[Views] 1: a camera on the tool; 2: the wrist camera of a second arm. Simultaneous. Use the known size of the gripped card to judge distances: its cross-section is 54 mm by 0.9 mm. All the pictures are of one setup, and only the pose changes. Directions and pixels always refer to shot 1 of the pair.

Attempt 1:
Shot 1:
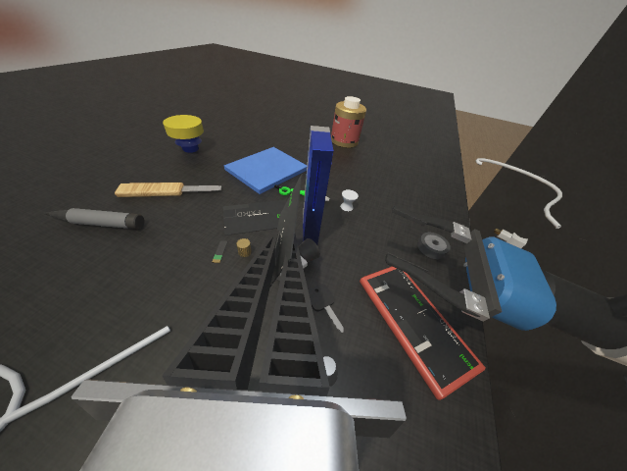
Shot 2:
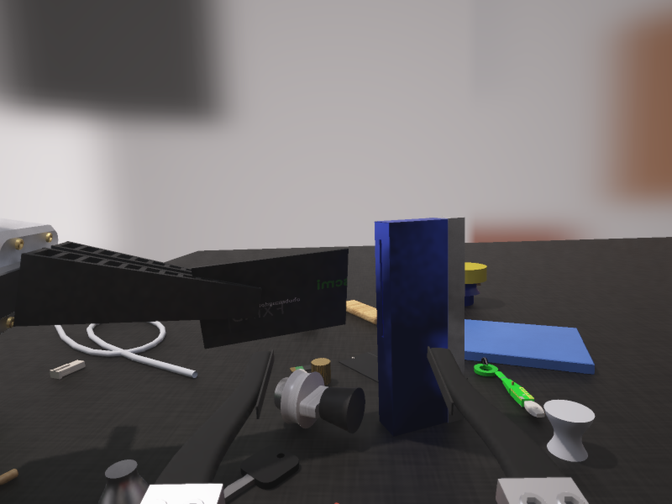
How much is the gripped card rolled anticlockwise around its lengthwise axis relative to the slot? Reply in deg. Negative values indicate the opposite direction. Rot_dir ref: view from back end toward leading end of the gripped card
-20
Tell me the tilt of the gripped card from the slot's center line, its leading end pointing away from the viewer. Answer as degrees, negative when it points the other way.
-2
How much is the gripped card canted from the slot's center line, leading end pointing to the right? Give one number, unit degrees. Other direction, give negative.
5
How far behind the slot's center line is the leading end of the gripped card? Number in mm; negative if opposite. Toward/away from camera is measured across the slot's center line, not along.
1.0
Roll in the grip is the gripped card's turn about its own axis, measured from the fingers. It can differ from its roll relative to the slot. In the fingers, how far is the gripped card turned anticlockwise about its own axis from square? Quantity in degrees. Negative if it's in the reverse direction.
-20
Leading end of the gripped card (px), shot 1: [290, 196]
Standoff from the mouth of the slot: 11.0 mm

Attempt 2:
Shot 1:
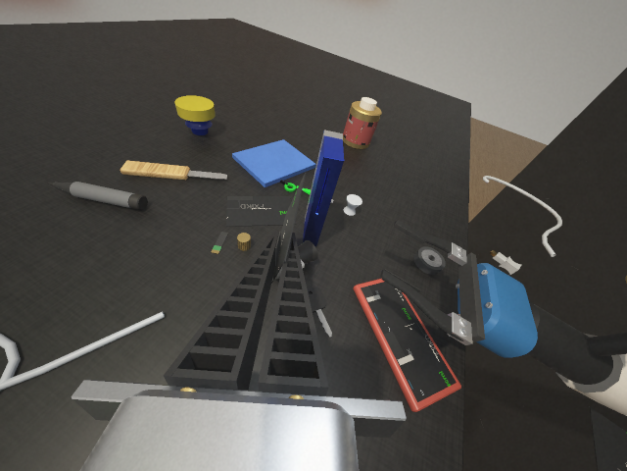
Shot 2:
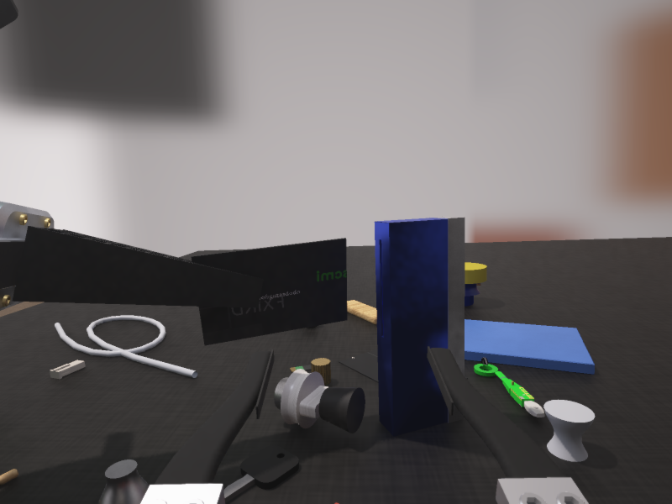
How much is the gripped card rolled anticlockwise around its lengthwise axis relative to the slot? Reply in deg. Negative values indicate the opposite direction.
-12
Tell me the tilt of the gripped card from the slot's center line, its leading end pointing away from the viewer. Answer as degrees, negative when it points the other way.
-2
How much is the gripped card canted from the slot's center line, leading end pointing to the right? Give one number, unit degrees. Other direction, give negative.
4
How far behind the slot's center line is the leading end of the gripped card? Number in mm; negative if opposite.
-4.0
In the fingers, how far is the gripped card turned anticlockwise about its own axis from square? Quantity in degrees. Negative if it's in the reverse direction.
-17
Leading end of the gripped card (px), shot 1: [295, 194]
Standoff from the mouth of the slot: 10.5 mm

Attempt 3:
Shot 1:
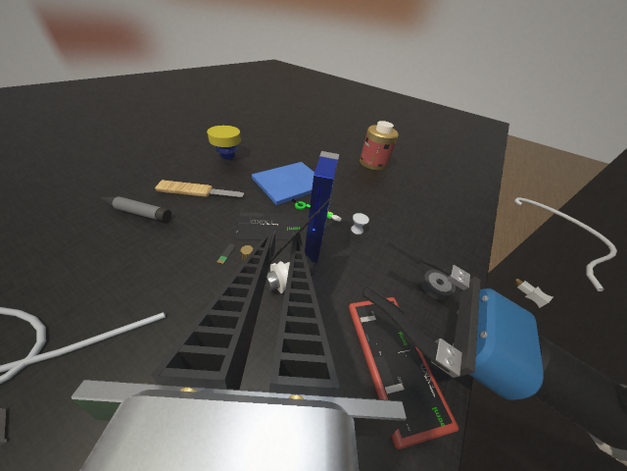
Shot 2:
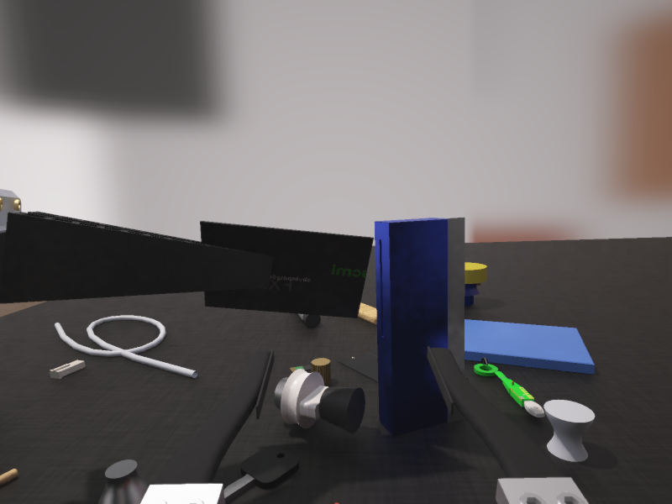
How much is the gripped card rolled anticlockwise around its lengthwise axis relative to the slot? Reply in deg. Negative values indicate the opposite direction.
-27
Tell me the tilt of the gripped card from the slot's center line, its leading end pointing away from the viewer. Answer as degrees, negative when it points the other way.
7
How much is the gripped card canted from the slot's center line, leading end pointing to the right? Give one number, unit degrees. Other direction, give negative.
17
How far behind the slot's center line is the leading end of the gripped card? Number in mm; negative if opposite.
-6.6
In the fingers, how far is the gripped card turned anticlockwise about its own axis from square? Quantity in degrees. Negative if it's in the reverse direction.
-29
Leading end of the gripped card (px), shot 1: [318, 212]
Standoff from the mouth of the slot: 11.0 mm

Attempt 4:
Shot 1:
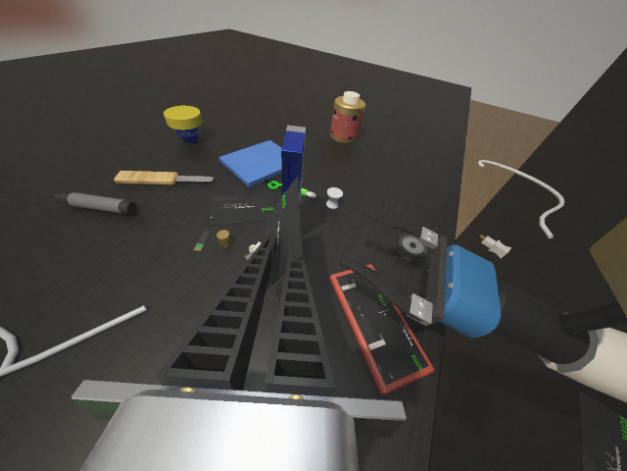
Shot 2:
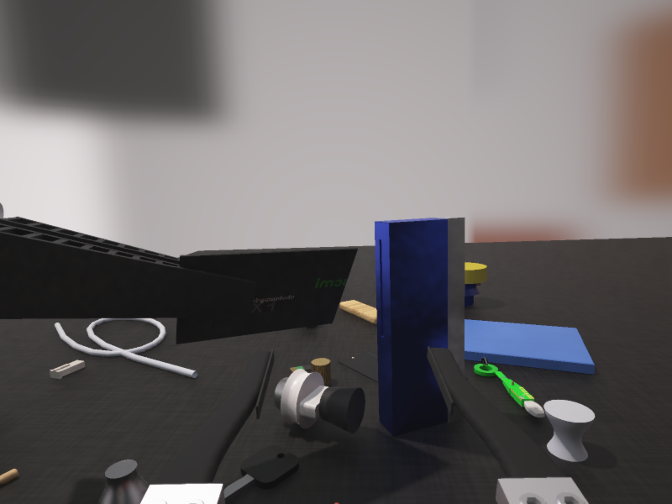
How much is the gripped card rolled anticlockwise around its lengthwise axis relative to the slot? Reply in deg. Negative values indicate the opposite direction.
-31
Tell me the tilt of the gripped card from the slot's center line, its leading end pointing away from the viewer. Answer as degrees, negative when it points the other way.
4
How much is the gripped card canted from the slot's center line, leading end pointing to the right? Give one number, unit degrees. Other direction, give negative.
-6
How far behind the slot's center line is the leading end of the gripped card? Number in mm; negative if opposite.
-1.4
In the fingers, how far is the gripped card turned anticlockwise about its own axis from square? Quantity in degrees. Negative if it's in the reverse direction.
-30
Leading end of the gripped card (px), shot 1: [281, 197]
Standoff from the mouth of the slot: 20.5 mm

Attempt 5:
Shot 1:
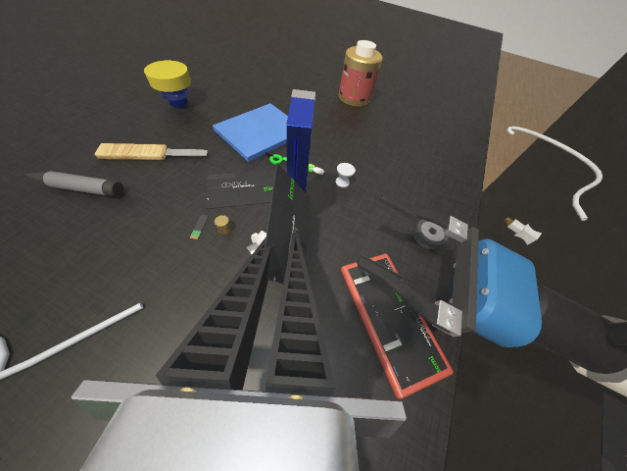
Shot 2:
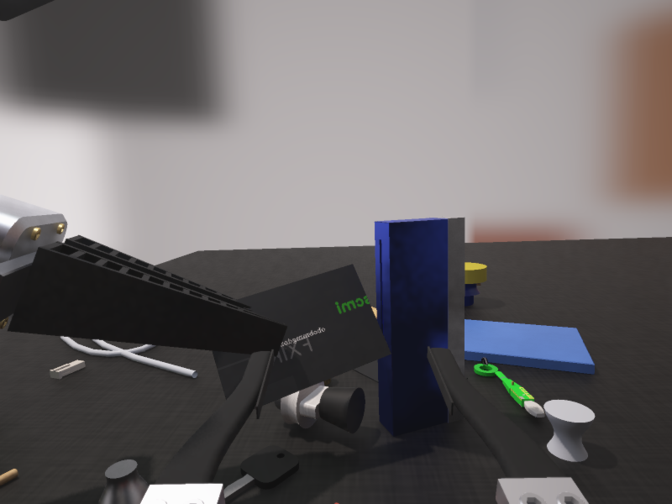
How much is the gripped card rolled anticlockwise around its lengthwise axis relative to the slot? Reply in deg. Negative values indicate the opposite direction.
31
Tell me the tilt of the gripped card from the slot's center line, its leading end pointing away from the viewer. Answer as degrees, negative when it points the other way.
-11
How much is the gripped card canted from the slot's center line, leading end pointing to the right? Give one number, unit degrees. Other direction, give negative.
-1
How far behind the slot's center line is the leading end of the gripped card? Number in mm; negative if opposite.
9.3
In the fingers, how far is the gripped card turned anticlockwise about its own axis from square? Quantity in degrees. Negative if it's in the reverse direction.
31
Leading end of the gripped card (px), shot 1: [295, 182]
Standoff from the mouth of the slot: 6.9 mm

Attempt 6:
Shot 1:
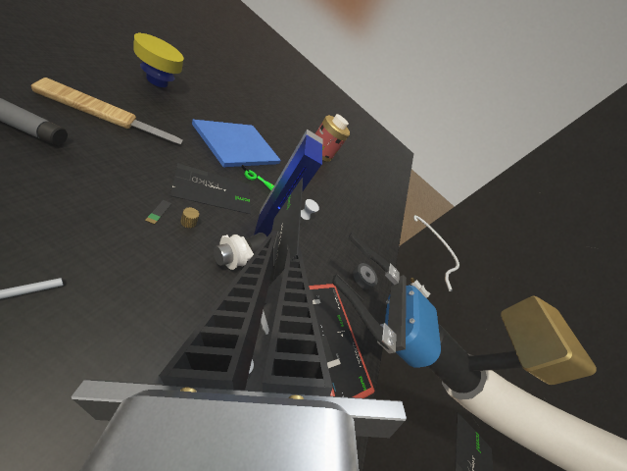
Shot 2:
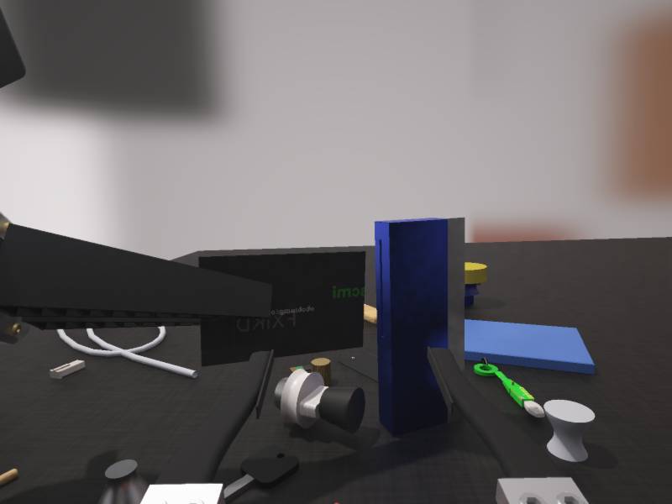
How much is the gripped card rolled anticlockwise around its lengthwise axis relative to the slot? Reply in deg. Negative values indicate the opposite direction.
-1
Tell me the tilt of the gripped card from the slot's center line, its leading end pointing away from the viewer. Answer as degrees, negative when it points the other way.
3
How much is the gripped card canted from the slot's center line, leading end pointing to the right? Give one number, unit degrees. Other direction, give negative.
-1
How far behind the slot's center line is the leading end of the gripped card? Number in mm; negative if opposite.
4.4
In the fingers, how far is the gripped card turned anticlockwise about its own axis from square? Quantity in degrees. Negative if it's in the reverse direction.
-27
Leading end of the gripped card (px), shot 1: [287, 199]
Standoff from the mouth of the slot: 10.6 mm
